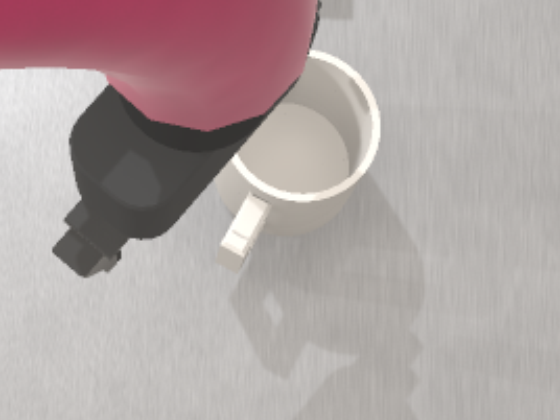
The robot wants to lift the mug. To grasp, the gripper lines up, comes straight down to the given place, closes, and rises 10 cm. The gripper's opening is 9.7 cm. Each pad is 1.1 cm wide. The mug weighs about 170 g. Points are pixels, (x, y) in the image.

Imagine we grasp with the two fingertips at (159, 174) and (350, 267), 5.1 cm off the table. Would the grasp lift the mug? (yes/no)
yes
